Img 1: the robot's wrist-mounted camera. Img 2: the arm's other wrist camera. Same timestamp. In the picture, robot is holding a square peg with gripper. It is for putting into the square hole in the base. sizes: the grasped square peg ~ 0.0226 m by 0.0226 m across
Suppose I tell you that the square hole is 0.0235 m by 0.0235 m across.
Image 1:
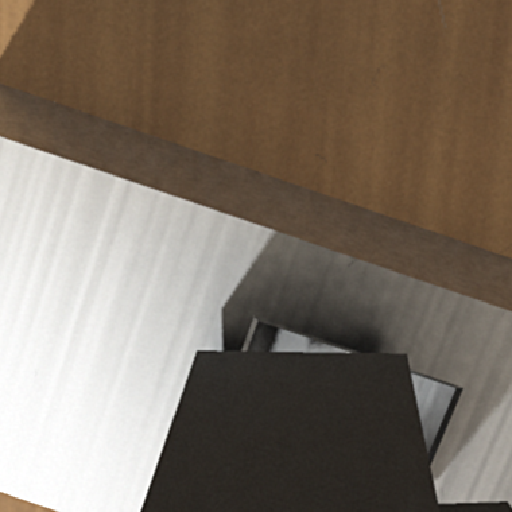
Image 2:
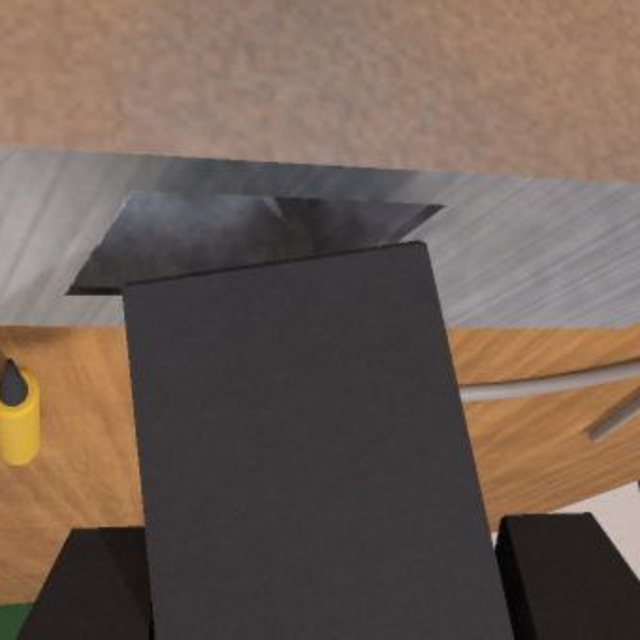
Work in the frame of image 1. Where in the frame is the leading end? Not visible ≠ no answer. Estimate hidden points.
[302, 447]
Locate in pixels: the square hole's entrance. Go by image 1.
[321, 447]
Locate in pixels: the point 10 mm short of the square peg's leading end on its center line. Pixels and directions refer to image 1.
[299, 495]
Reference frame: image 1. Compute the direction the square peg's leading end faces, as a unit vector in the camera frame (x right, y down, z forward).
[0.12, -0.18, 0.98]
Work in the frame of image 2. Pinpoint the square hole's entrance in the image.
[242, 253]
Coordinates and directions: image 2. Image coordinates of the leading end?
[273, 298]
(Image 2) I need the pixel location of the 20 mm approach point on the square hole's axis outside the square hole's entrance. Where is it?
[264, 510]
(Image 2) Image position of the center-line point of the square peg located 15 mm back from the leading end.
[303, 488]
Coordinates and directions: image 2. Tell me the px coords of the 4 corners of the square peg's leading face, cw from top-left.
[127, 282], [418, 239], [389, 311], [155, 346]
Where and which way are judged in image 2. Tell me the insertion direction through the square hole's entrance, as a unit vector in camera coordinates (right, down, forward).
[-0.09, -0.89, 0.44]
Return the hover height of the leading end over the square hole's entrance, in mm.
3
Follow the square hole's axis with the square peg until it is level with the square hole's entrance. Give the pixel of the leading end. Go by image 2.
[269, 258]
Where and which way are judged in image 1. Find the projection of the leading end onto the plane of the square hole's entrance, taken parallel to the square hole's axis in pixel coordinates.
[301, 431]
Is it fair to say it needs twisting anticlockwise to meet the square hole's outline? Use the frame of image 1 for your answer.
No
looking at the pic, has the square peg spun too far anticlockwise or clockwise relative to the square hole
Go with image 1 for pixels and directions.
anticlockwise
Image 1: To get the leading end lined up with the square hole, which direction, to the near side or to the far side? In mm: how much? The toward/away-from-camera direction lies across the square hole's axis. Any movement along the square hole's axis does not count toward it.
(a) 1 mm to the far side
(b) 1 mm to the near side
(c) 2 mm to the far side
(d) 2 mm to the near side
c
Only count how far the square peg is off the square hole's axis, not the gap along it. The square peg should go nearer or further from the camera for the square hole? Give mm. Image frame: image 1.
Further, 2 mm.
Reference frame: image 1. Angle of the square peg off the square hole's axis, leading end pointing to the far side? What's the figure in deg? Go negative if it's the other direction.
1.4
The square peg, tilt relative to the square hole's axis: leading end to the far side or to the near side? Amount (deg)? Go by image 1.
1.4° to the far side
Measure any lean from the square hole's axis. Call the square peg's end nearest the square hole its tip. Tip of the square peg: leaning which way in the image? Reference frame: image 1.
Right
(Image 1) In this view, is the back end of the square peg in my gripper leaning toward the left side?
Yes
